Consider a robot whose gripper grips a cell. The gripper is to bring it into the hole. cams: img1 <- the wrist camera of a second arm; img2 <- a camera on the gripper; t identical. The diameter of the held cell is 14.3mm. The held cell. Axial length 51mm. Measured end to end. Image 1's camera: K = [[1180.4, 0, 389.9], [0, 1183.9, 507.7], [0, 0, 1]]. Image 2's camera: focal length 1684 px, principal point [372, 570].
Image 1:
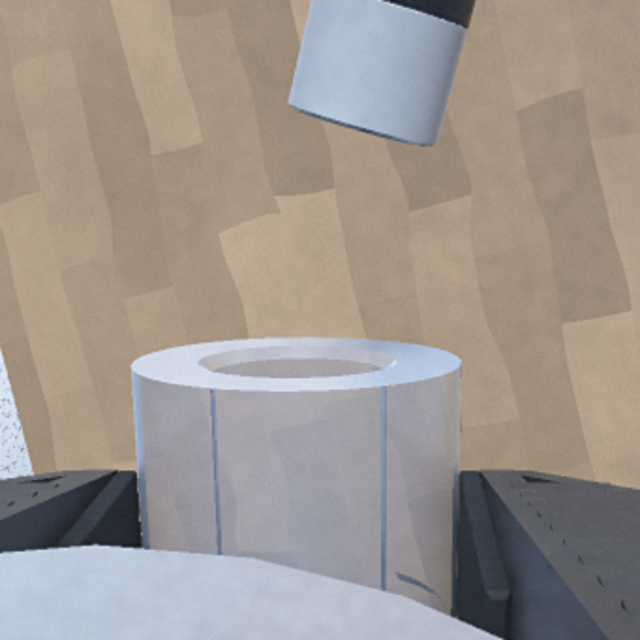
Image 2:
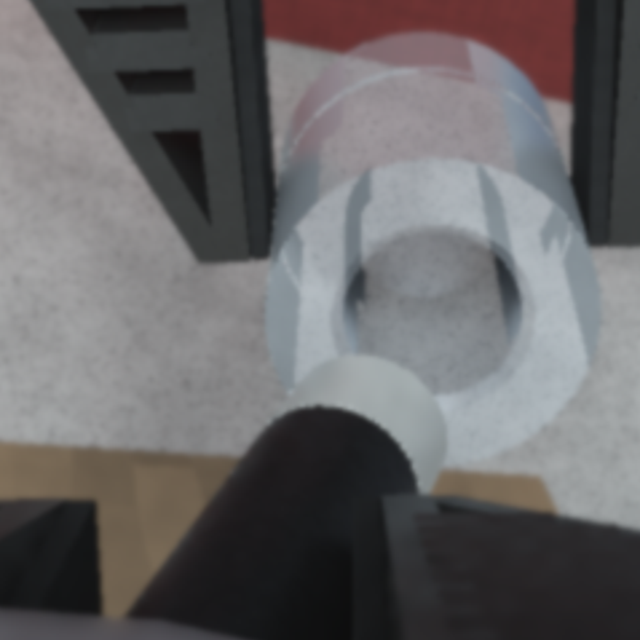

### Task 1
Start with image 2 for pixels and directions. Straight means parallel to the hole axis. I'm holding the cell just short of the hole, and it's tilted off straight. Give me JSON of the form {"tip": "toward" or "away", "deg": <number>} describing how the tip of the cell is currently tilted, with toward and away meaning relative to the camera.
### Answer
{"tip": "away", "deg": 4}

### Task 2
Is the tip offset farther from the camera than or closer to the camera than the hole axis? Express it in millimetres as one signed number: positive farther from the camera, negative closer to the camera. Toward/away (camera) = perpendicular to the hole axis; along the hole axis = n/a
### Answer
-0.4

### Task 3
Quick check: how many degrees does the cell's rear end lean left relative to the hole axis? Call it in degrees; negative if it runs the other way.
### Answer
+15

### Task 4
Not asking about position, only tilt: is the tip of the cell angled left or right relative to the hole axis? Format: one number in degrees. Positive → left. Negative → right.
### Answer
-15

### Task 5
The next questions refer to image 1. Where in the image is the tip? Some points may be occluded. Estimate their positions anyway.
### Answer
[362, 128]

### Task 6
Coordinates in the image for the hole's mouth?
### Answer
[297, 360]

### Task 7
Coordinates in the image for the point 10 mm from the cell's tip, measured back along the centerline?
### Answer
[389, 15]

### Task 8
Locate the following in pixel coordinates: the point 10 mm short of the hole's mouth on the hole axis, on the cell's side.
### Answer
[295, 256]

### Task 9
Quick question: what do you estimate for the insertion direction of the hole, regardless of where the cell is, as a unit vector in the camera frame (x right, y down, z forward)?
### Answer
[0.00, 0.96, 0.28]

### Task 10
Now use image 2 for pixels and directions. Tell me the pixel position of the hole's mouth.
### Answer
[433, 321]

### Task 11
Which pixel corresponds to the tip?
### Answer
[366, 431]

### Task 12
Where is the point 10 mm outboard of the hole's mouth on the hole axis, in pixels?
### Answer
[437, 368]

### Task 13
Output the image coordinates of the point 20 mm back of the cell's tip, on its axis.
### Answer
[298, 542]

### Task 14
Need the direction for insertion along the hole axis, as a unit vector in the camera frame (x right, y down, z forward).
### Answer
[-0.01, -0.55, 0.83]

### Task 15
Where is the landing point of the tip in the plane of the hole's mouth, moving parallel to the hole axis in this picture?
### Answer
[365, 321]

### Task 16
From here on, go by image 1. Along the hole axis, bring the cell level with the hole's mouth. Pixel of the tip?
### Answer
[363, 361]

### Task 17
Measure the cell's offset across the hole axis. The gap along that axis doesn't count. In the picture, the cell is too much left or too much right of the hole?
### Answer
Too much right
